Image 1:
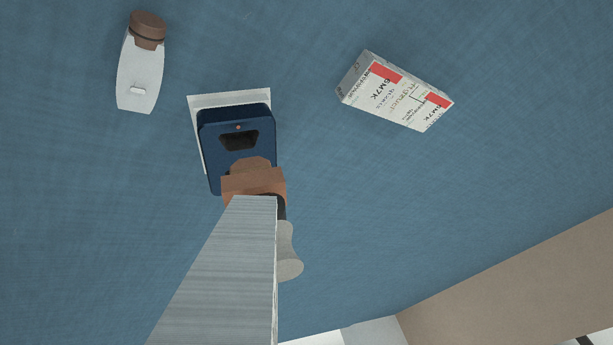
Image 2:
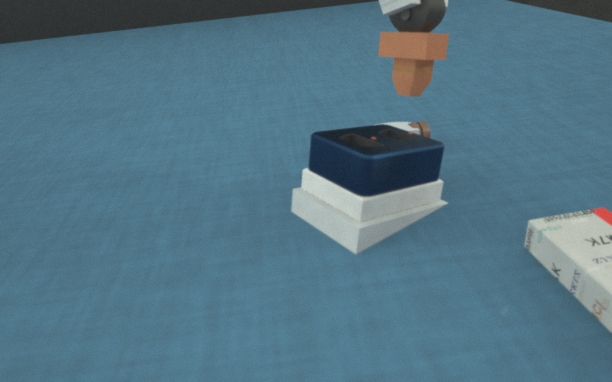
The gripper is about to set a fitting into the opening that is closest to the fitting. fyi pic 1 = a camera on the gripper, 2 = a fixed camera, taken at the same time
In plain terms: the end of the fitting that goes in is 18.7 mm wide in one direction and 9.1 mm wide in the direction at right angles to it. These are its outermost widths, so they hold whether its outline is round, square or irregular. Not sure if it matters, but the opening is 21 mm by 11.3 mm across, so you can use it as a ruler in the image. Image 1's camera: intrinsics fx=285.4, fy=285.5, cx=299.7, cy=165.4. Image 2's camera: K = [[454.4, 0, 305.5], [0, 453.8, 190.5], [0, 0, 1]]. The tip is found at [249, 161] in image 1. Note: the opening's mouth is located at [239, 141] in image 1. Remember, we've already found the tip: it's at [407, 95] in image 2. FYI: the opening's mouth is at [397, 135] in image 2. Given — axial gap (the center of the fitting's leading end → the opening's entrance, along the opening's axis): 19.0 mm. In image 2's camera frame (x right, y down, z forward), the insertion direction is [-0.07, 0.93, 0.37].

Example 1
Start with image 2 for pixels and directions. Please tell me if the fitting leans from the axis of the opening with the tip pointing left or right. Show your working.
Tip at [407, 95]
30 mm back along its center line: [414, 24]
If it were straight, that would be at [418, 24]
The difference has a component of 3.2 px left
At about 2.39 px/mm, that's 3.2 / 2.39 = 1.3 mm
Its back end leans asin(1.3 / 30) = 2° that way, so its tip points right
Final answer: right
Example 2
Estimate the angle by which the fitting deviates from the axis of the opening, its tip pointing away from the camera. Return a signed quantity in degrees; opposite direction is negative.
-3
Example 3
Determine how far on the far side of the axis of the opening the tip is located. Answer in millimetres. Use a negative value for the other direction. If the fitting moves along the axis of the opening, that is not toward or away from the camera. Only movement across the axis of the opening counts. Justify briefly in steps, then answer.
Image 2: tip at [407, 95], opening at [397, 135]
Image 1: tip at [249, 161], opening at [239, 141]
Let g be the gap along the axis, d the offset away from image 2's camera, and s the offset to the right in image 2
s ≈ 1.4 mm
In image 2 it looks 18.2 mm out along the axis: 0.97 g + 0.24 d = 18.2
In image 1 it looks 10.6 mm out along the axis: 0.55 g - 0.69 d - 0.47 s = 10.6
Solving: g = 19.0 mm, d = -1.1 mm
Final answer: -1.1
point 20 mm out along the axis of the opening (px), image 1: [245, 163]
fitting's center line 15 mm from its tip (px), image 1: [252, 181]
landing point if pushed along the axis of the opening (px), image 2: [400, 136]
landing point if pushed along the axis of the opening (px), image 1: [243, 140]
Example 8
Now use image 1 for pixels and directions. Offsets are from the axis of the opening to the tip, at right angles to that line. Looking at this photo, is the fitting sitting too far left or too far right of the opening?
It's sitting too far right.
